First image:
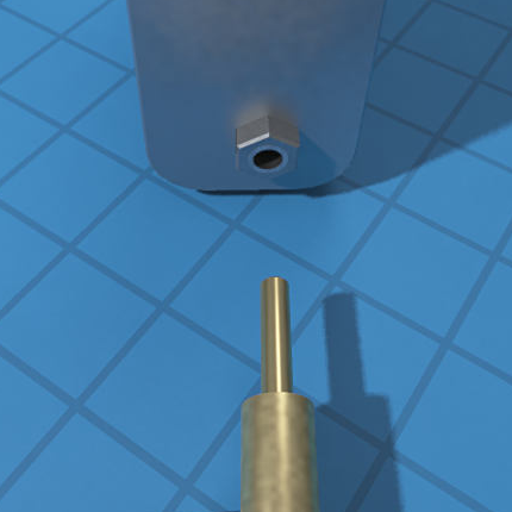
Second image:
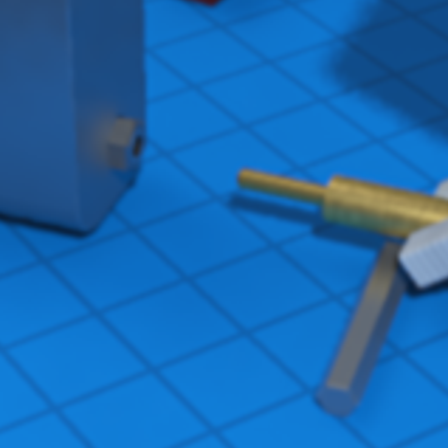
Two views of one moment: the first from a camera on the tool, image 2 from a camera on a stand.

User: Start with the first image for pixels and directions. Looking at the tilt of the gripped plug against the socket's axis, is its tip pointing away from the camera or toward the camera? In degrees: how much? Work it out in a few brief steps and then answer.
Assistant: Tip at (274, 281)
20 mm back along its center line: (278, 423)
If it were straight, that would be at (283, 423)
The difference has a component of 0.5 px toward the camera
At about 3.23 px/mm, that's 0.5 / 3.23 = 0.2 mm
Its back end leans asin(0.2 / 20) = 1° that way, so its tip points away from the camera
So: 1° away
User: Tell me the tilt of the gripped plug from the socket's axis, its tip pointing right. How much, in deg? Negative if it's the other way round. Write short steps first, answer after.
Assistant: Tip at (274, 281)
20 mm back along its center line: (278, 423)
If it were straight, that would be at (283, 423)
The difference has a component of 5.8 px left
At about 8.36 px/mm, that's 5.8 / 8.36 = 0.7 mm
Its back end leans asin(0.7 / 20) = 2° that way, so its tip points right
So: 2
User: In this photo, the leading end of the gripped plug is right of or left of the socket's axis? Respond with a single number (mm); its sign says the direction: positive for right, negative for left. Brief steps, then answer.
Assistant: Tip at (274, 281), socket at (267, 159)
Gap along the axis ≈ 20.4 mm
Pushed straight in, it lands at (266, 169)
Its miss has a component of 1.5 px left
Scale that way ≈ 6.51 px/mm
Offset = 1.5 / 6.51 = 0.2 mm
So: -0.2
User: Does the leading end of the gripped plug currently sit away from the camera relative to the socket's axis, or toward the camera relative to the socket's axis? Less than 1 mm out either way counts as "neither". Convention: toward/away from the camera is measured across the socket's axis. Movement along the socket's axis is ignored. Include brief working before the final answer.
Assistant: The first image: tip at (274, 281), socket at (267, 159)
The second image: tip at (239, 177), socket at (137, 146)
Let g be the gap along the axis, d the offset away from the first image's camera, and s the offset to the right in the first image
s ≈ -0.2 mm
In the first image it looks 16.8 mm out along the axis: 0.75 g + 0.67 d = 16.8
In the second image it looks 1.9 mm across the axis (down is positive): 0.78 d - 0.63 s = 1.9
Solving: g = 20.4 mm, d = 2.3 mm
So: Away
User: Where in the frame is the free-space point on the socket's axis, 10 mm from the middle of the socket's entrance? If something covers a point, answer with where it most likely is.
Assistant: (271, 211)
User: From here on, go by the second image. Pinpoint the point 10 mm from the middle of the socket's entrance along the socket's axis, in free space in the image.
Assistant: (186, 156)
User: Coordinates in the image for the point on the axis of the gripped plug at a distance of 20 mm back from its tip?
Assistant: (341, 200)
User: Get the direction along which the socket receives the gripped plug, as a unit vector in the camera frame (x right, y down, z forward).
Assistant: [-0.92, -0.19, 0.34]
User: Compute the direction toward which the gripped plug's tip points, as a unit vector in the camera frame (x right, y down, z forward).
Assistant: [-0.91, -0.20, 0.37]
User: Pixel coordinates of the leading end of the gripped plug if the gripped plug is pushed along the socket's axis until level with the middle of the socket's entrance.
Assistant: (137, 156)
